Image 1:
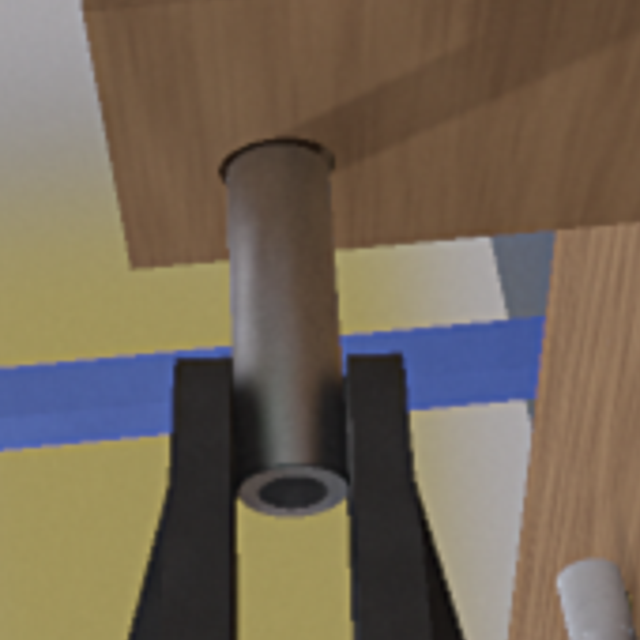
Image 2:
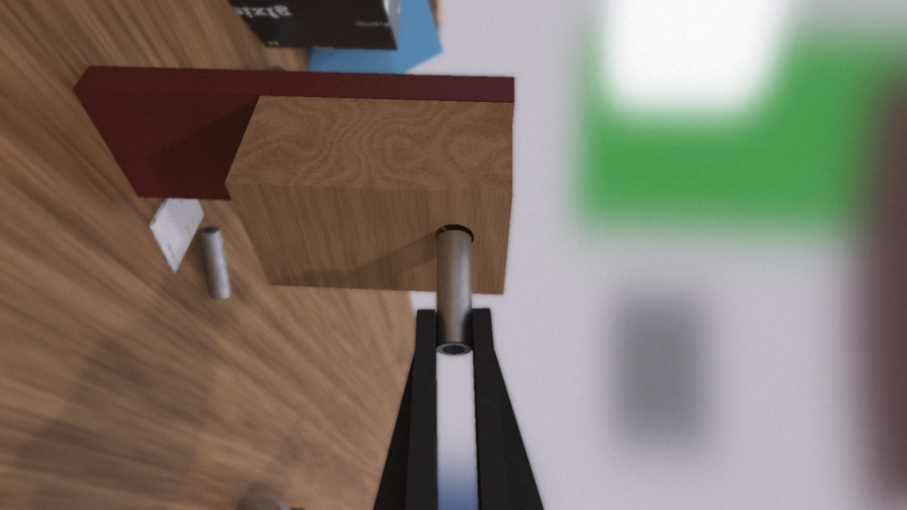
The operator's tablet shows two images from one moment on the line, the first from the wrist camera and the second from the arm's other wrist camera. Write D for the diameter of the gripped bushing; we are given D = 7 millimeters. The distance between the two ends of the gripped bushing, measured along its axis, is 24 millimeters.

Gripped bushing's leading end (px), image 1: (278, 175)
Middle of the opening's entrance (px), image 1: (277, 167)
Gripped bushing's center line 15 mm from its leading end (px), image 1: (287, 365)
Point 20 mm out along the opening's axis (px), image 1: (307, 442)
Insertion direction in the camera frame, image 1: [-0.10, -0.87, 0.48]
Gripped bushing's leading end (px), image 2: (454, 239)
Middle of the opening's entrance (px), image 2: (454, 236)
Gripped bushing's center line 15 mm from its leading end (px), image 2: (454, 305)
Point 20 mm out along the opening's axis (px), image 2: (448, 320)
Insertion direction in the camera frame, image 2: [0.06, -0.79, 0.61]
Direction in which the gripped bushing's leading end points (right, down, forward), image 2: [0.00, -0.86, 0.50]
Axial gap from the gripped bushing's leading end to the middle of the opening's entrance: 0.7 mm
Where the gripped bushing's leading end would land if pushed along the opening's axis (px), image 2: (454, 236)
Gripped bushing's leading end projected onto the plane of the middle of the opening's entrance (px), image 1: (277, 167)

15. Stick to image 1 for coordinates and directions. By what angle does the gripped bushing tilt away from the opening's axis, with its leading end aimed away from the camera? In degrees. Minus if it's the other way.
+8

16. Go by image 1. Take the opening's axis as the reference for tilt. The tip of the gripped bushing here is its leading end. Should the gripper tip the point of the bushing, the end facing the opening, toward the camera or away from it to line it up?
Toward the camera

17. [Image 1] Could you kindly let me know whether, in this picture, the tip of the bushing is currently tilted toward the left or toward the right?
The tip is tilted toward the right.
